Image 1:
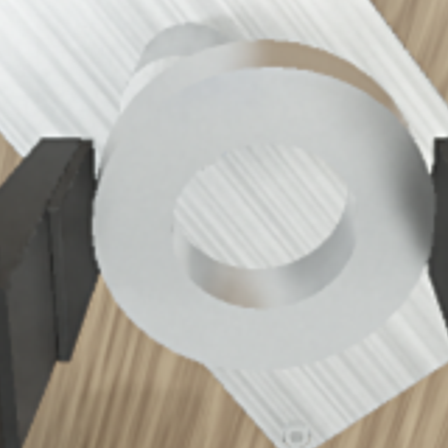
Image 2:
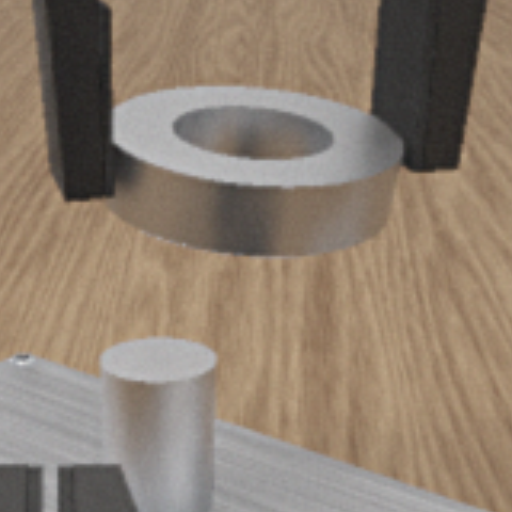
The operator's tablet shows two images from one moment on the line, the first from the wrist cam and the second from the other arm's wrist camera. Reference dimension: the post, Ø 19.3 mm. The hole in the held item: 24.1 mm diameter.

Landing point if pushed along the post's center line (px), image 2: (237, 359)
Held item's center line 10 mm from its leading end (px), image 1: (265, 227)
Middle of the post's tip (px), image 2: (157, 359)

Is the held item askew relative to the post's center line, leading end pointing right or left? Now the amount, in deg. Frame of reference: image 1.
Left, 5°

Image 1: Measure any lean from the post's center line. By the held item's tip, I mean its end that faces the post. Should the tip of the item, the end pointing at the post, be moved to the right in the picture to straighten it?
Yes

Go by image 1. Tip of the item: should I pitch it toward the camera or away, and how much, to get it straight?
Away, 6°

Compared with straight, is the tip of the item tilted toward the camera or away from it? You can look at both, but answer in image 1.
The tip is tilted 6° toward the camera.
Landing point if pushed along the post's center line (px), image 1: (259, 136)

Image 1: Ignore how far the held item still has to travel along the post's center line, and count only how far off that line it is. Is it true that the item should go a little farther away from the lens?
No
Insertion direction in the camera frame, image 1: [0.03, -0.33, 0.94]
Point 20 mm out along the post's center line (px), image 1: (170, 154)
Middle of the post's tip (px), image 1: (180, 115)
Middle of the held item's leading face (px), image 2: (243, 198)
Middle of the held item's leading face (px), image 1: (259, 192)
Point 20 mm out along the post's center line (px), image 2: (157, 241)
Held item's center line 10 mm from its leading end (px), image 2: (252, 134)
